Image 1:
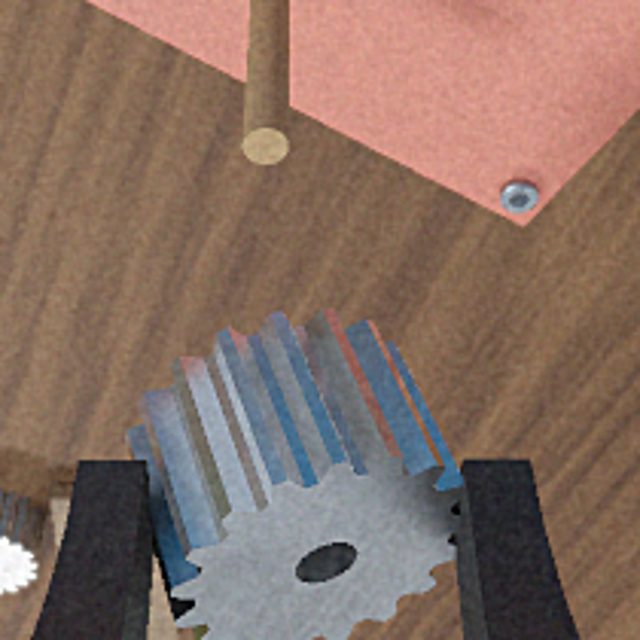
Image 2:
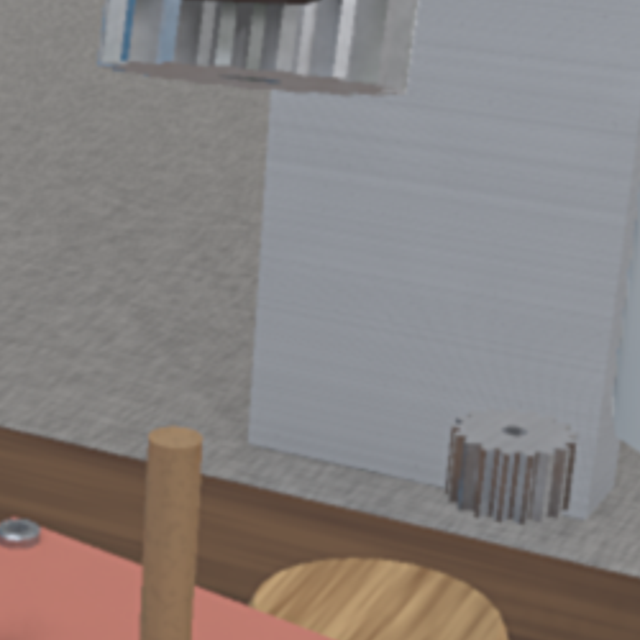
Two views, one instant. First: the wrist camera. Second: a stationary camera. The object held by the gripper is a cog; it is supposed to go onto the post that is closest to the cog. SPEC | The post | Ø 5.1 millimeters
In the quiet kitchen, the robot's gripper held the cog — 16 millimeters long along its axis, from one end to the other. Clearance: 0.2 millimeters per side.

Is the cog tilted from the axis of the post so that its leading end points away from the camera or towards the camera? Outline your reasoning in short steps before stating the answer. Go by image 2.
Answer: If it were straight, the cog would be seen about 76° from end-on
It's seen about 94° from end-on
Its back end leans 94 - 76 = 18° away from the camera, so its leading end points towards the camera
Final answer: towards
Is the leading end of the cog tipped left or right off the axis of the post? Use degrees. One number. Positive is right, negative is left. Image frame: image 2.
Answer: -4
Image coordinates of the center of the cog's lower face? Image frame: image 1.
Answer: (268, 413)
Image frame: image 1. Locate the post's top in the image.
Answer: (265, 146)
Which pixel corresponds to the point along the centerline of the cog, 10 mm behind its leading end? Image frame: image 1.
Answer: (302, 500)
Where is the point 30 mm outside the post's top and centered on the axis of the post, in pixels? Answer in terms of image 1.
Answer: (259, 342)
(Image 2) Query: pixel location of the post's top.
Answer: (175, 437)
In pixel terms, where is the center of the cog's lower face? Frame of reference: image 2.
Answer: (250, 79)
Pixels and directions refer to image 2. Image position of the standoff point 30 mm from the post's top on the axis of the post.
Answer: (191, 126)
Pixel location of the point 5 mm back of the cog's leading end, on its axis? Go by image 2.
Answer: (257, 21)
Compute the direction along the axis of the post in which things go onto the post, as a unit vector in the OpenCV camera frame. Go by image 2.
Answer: [0.02, 0.91, 0.40]
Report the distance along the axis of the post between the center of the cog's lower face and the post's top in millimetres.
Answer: 34.3 mm
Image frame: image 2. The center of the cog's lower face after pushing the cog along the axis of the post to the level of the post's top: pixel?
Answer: (228, 437)
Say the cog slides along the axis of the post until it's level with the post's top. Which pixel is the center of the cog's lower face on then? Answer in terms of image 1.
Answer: (273, 180)
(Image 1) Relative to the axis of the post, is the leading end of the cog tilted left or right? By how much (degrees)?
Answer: left, 18°
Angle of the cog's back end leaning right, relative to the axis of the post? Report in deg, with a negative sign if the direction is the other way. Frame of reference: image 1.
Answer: 18
